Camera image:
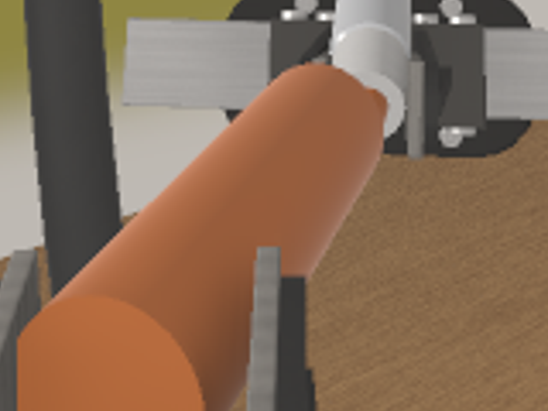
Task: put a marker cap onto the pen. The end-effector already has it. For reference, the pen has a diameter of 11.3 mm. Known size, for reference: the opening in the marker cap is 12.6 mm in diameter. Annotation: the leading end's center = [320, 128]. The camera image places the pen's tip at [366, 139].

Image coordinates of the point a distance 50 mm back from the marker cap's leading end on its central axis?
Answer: [146, 350]
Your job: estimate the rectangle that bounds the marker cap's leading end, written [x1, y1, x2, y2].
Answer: [259, 62, 384, 193]
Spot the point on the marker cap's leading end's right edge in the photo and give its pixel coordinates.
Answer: [384, 140]
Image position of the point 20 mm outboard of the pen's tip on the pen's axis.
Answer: [360, 234]
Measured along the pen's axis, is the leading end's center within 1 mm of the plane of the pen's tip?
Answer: No
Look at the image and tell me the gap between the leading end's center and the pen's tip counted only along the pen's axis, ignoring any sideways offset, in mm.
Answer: 6.1 mm
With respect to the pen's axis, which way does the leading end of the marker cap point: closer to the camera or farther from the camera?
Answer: Farther
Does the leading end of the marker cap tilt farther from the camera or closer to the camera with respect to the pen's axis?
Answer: Farther
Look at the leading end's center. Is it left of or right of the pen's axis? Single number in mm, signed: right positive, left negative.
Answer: -5.8
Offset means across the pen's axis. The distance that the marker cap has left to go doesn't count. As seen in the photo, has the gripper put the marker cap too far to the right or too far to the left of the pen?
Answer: It has put it too far to the left.
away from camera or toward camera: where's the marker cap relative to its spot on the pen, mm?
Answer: toward camera, 4.4 mm
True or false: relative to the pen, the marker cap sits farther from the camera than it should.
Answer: False
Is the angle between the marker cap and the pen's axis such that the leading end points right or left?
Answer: Right
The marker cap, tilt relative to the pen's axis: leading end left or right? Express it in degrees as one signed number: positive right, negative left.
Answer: 13.0
